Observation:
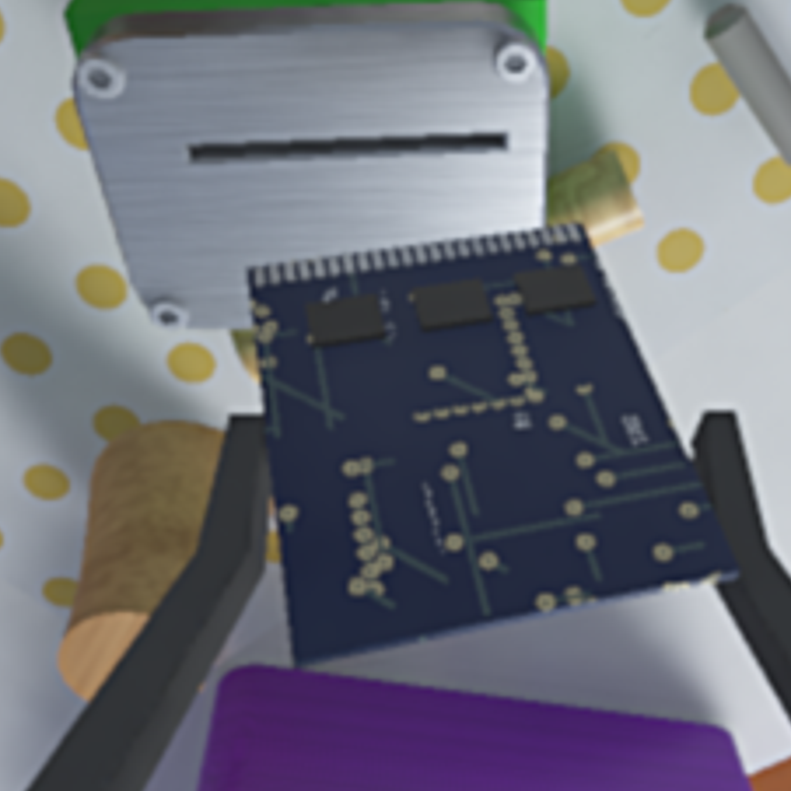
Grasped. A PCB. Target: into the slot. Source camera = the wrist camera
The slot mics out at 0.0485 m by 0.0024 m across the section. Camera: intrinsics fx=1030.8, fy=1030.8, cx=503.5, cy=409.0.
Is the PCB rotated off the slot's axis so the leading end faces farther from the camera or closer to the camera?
closer
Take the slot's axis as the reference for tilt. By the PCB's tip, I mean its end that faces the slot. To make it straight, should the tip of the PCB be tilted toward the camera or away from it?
The tip should be tilted 5° away from the camera.
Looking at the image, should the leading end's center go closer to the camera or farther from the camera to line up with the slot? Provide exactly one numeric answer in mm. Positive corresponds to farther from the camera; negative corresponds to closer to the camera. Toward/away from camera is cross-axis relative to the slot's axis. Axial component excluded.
-1.8
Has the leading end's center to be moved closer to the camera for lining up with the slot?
yes
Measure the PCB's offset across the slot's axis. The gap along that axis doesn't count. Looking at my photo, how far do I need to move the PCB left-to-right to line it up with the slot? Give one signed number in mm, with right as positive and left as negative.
-10.5 mm
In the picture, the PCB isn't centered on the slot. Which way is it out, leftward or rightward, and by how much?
Rightward, 10.5 mm
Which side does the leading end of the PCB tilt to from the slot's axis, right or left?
left
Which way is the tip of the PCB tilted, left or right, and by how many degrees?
Left, 9 degrees
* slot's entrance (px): x=347, y=147
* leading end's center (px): x=418, y=247
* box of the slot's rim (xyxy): [186, 134, 504, 161]
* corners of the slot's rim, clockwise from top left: x=186, y=147, x=504, y=134, x=504, y=148, x=189, y=161
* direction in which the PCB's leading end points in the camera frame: [-0.23, -0.74, 0.63]
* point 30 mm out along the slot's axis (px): x=341, y=263
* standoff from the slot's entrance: 23.4 mm
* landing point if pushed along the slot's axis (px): x=415, y=160
